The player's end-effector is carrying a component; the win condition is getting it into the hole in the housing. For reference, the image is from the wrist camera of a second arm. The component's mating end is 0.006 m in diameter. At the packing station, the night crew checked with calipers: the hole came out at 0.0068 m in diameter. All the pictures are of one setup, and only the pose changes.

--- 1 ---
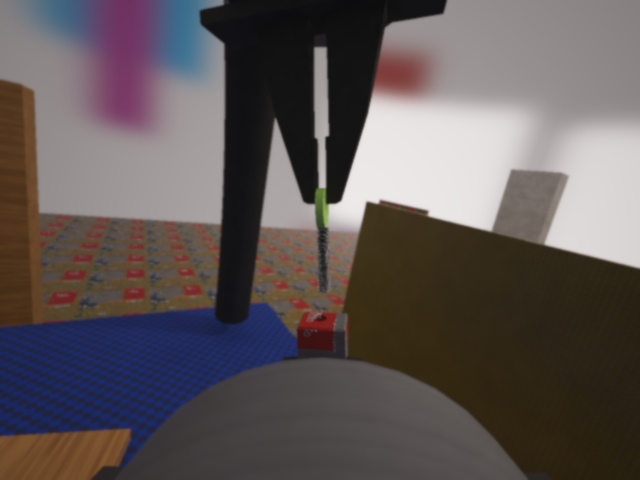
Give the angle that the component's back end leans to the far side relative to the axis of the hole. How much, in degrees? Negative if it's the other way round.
0
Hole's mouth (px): [320, 318]

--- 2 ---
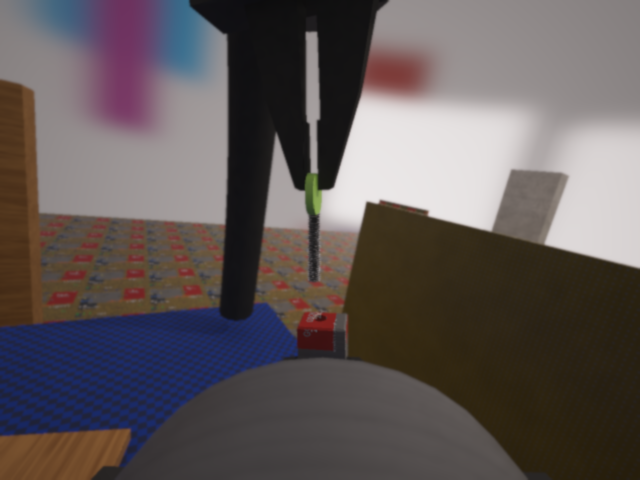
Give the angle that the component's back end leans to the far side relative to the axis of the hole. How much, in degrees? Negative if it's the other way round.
1
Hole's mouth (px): [320, 318]

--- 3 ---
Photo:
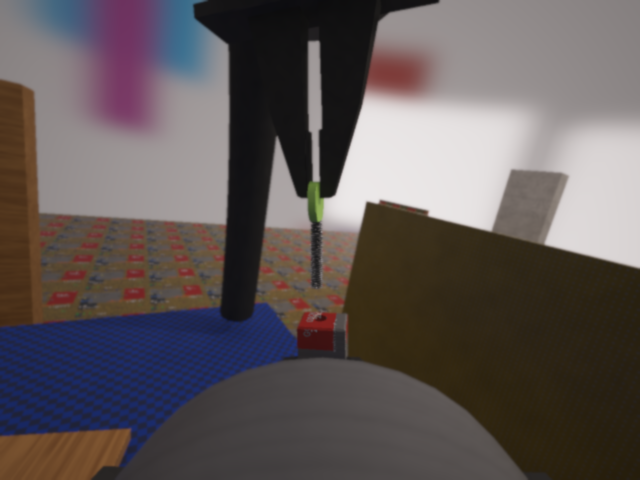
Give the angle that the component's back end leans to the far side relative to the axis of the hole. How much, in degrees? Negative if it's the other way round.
3
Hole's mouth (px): [320, 318]

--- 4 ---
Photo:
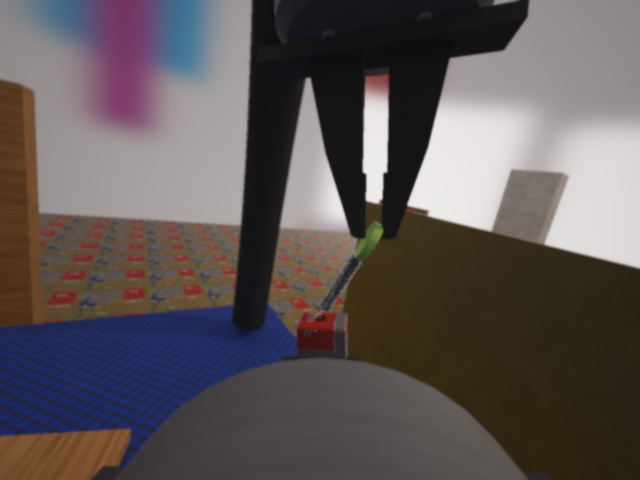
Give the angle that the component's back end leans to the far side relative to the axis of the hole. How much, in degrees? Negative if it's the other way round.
-7
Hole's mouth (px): [320, 318]

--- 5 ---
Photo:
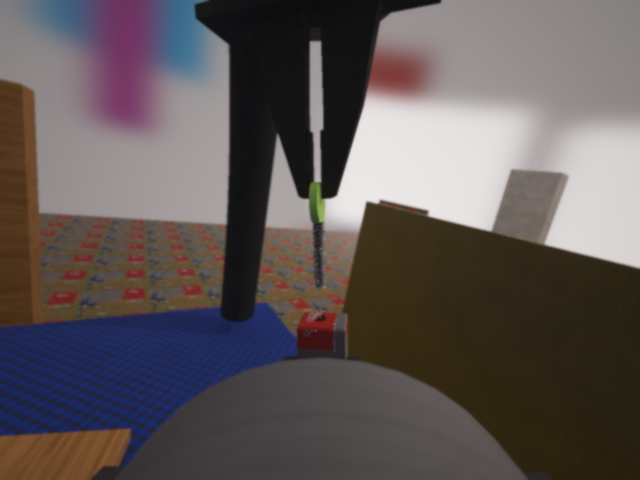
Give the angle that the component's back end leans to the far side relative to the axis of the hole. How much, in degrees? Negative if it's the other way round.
0
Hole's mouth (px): [320, 318]

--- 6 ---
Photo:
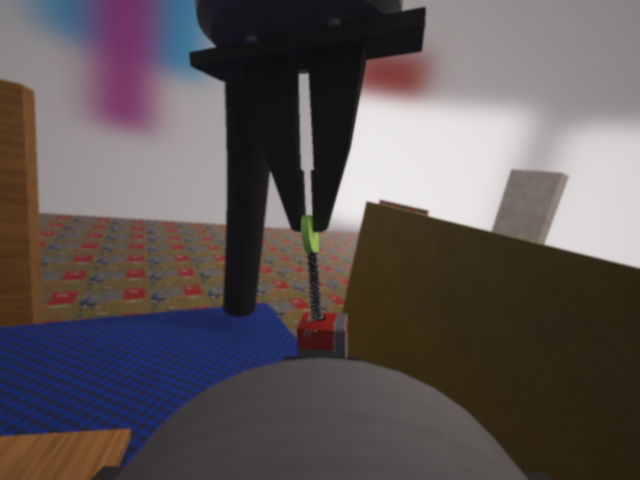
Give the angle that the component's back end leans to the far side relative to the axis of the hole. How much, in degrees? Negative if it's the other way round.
16
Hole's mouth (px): [320, 318]

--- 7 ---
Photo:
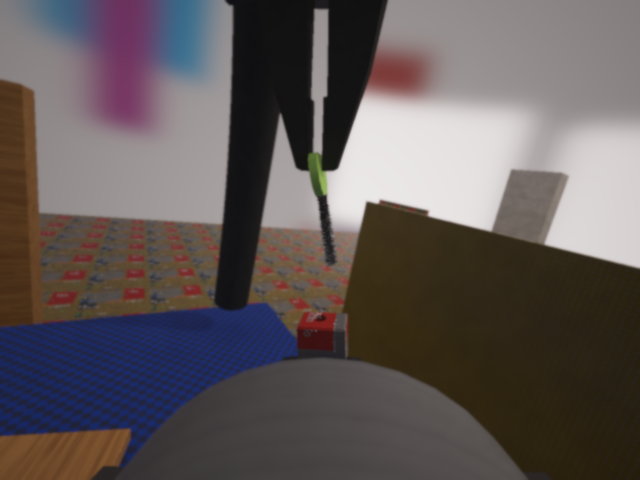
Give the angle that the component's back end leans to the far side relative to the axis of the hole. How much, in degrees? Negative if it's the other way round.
2
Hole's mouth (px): [320, 318]

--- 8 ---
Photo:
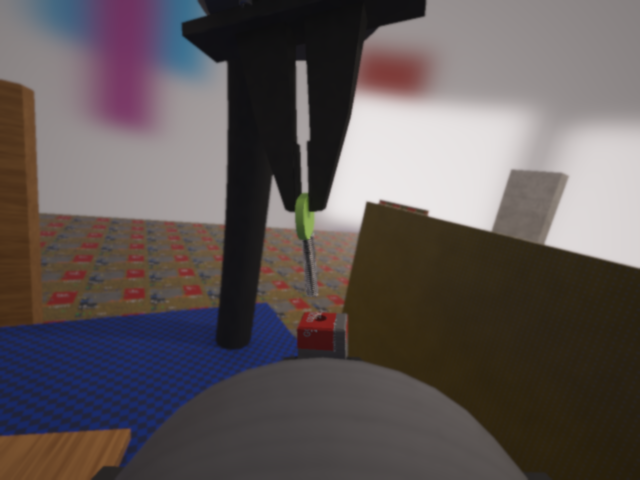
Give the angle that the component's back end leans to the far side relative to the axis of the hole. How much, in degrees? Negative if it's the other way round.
-12
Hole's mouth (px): [320, 318]
